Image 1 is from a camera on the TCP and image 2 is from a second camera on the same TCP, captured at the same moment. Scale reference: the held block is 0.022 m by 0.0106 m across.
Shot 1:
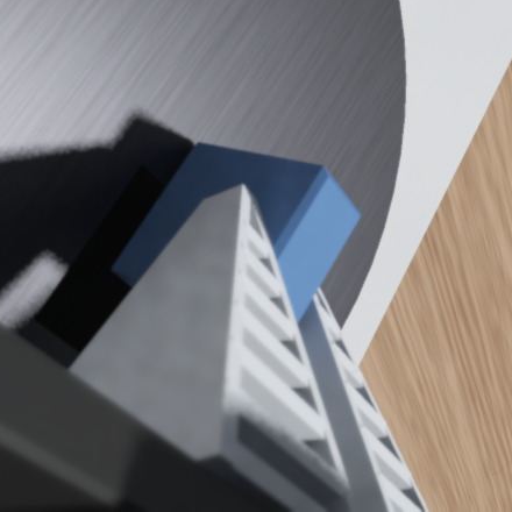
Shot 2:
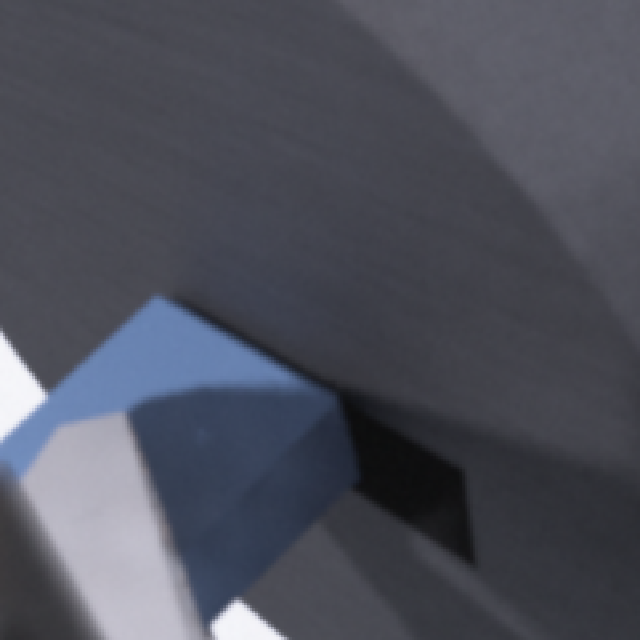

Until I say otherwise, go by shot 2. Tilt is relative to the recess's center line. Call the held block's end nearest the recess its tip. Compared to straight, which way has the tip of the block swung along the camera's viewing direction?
Toward the camera
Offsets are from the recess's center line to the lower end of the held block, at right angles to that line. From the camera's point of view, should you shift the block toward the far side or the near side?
The near side
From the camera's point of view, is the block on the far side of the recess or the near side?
The far side
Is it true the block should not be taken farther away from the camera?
Yes
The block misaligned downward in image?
No
